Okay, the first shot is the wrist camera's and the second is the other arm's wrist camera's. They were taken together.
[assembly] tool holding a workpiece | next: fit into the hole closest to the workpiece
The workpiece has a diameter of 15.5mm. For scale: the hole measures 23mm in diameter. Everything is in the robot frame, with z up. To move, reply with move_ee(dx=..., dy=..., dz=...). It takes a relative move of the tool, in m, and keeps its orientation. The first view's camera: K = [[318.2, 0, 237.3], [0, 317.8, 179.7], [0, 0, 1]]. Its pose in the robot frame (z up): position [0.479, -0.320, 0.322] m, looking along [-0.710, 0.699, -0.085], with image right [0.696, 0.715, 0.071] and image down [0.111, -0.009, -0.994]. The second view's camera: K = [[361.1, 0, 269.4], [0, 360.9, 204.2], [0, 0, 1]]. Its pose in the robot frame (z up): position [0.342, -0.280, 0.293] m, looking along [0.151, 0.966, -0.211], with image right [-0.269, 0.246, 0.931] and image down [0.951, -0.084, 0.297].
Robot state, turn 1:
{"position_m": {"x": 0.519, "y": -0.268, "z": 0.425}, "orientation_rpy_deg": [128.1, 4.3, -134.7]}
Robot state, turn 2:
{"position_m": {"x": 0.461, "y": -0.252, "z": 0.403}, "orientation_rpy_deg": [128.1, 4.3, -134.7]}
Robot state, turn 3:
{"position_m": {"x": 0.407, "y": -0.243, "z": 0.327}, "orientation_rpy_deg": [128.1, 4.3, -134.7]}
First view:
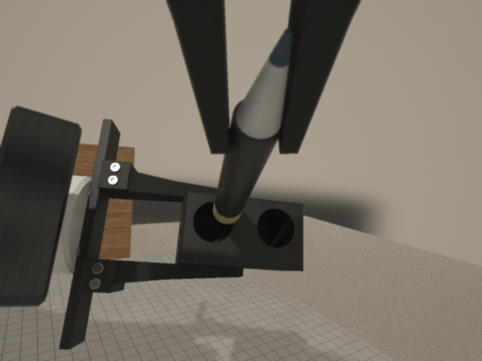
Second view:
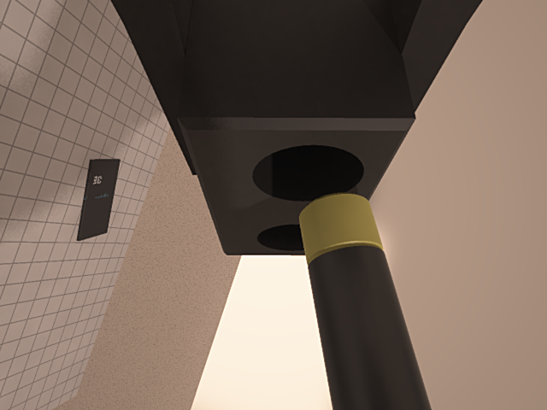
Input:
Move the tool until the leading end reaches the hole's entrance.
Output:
move_ee(dx=-0.005, dy=-0.005, dz=-0.007)

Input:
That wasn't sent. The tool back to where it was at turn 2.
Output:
move_ee(dx=0.054, dy=-0.009, dz=0.076)
